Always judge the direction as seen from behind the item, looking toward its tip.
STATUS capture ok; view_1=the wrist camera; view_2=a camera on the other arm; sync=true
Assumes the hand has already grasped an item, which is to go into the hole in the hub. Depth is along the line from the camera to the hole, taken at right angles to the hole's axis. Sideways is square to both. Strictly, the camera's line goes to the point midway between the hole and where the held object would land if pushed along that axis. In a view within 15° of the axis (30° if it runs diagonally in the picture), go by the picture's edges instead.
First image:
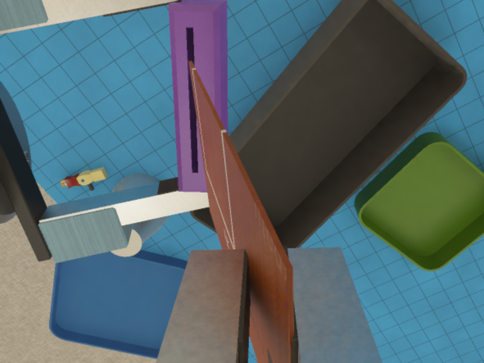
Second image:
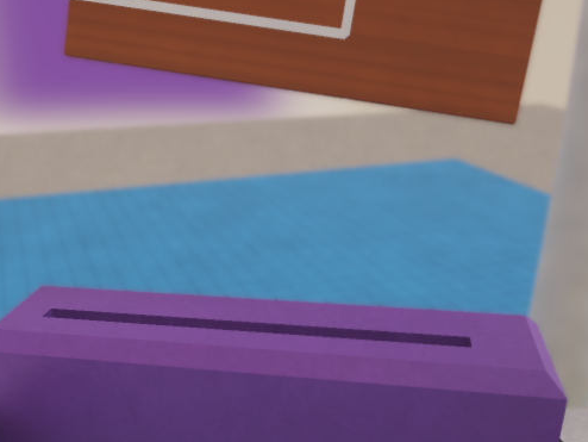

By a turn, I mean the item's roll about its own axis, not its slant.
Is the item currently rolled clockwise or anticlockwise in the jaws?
anticlockwise
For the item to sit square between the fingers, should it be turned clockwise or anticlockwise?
clockwise
